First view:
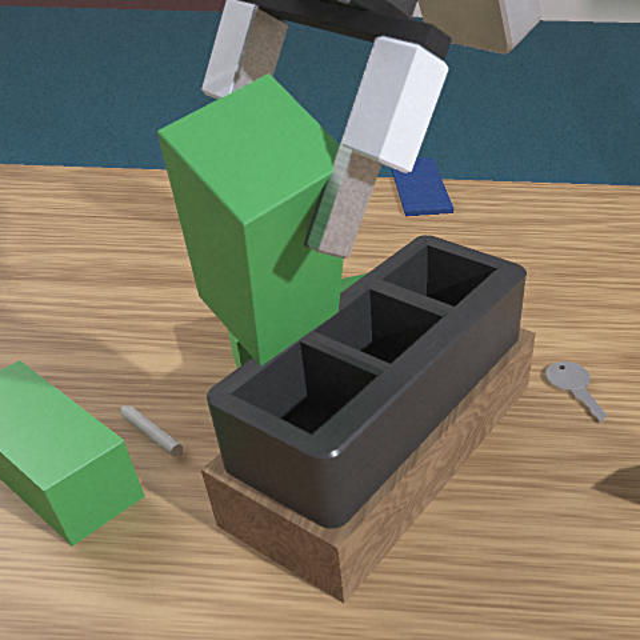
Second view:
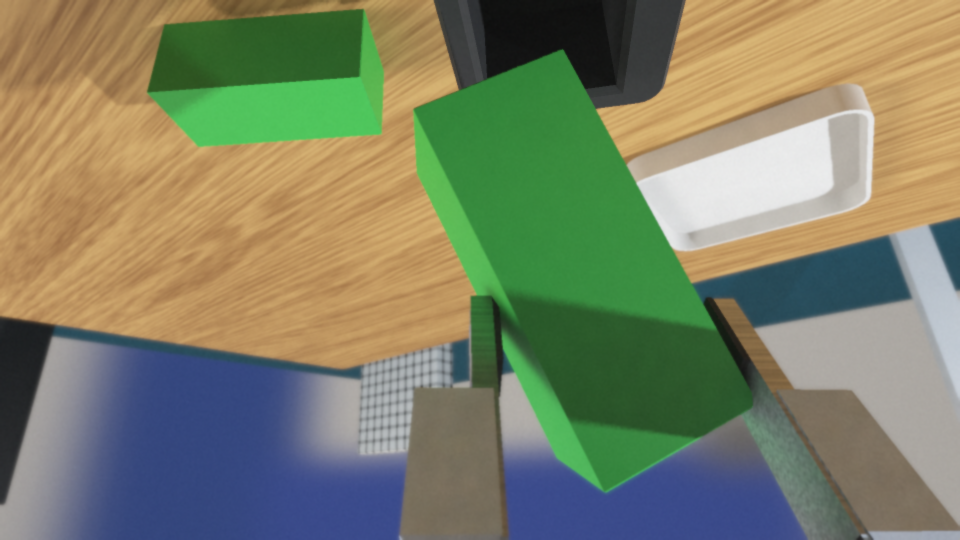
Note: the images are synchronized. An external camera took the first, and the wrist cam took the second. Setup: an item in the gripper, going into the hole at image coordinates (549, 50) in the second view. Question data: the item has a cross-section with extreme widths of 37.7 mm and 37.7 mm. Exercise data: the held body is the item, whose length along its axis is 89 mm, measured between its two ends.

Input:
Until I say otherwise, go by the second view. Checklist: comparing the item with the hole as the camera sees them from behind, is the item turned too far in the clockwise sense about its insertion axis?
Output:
Yes
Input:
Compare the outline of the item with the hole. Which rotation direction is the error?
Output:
Clockwise
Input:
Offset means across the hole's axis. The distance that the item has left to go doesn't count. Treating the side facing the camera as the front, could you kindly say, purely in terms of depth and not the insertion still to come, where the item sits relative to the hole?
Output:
In front of it
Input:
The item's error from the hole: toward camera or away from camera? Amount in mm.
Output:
Toward camera, 5.6 mm.
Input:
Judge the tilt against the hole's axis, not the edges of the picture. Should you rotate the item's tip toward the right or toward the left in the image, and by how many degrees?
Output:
Toward the right, 22°
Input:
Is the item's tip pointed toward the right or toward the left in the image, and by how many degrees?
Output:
Toward the left, 22°
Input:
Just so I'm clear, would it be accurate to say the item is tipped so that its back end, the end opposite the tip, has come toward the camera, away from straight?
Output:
No
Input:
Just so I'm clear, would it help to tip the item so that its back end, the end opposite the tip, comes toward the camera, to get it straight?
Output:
Yes
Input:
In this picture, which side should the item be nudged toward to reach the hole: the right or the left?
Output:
It should be nudged toward the right.
